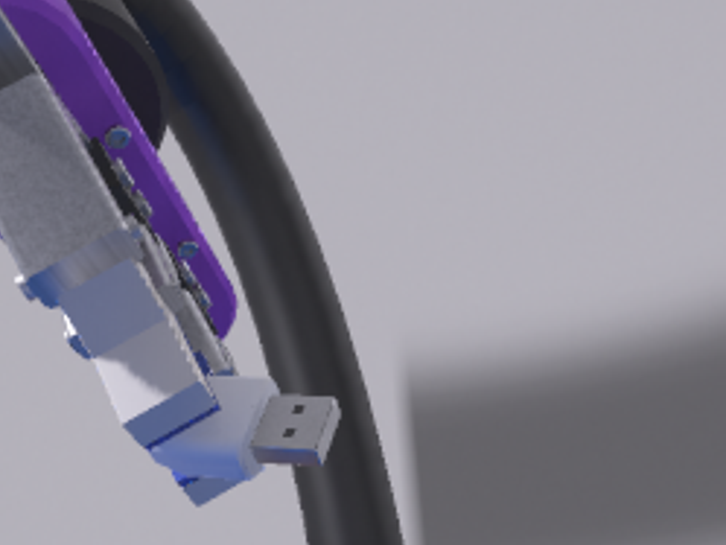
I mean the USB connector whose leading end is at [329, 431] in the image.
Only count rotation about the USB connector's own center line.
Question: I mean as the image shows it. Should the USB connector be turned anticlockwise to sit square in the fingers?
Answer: yes

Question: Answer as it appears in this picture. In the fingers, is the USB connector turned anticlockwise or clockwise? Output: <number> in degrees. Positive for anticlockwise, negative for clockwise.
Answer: -11

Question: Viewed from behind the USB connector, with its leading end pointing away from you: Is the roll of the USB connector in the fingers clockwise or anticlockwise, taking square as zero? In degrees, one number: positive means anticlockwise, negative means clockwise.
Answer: 11
